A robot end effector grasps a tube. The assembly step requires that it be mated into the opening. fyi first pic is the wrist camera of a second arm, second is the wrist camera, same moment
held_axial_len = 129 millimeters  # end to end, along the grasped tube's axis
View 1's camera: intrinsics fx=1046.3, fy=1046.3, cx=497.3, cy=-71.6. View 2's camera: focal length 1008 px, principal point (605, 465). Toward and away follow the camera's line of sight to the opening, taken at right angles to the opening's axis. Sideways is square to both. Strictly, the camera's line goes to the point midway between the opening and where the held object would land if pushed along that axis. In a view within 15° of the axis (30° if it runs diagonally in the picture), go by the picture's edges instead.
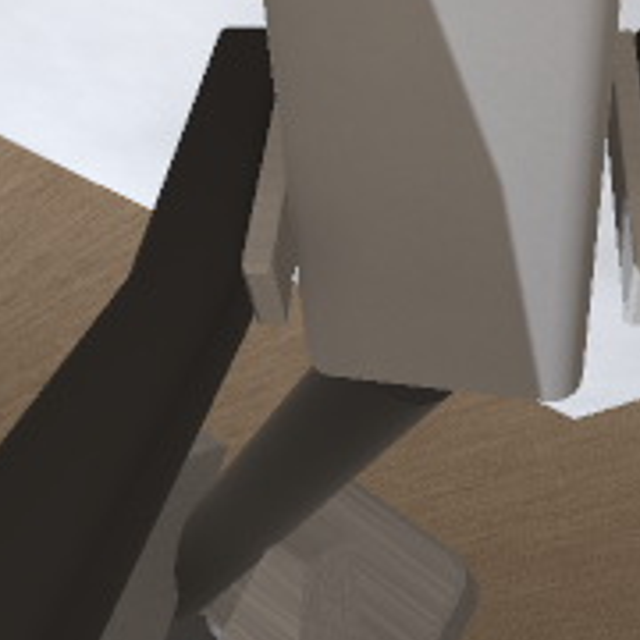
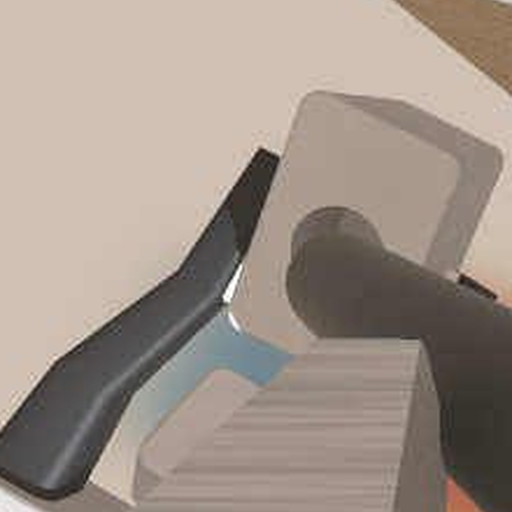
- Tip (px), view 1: (414, 339)
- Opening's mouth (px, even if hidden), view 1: (465, 234)
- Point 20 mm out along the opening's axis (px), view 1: (464, 354)
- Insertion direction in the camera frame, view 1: [0.02, -0.85, -0.53]
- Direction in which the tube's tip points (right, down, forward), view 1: [0.41, -0.62, -0.67]
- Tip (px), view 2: (339, 285)
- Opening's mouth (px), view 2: (337, 254)
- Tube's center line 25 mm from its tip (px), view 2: (382, 315)
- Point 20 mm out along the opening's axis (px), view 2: (295, 271)
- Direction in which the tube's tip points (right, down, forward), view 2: [-0.42, -0.30, 0.86]
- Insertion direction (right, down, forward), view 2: [0.03, -0.32, 0.95]
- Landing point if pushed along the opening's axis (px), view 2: (375, 266)
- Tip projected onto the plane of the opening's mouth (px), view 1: (410, 222)
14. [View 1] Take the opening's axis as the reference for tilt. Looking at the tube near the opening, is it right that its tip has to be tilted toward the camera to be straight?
No
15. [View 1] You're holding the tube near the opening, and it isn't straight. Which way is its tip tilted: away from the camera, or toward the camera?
toward
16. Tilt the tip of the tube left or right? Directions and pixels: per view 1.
Left
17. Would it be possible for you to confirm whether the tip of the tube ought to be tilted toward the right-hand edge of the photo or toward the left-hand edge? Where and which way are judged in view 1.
It ought to be tilted toward the left-hand edge.
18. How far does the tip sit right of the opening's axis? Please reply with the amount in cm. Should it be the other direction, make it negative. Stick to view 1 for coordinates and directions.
-0.58
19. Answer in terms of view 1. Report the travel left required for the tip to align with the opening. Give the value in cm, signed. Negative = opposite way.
-0.58
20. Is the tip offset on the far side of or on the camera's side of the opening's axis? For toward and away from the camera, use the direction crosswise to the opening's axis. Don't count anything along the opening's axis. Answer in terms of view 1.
Far side
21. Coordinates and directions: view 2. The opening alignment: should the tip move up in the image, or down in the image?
Up
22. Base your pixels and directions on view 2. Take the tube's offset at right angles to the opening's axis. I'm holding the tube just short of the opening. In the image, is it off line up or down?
down
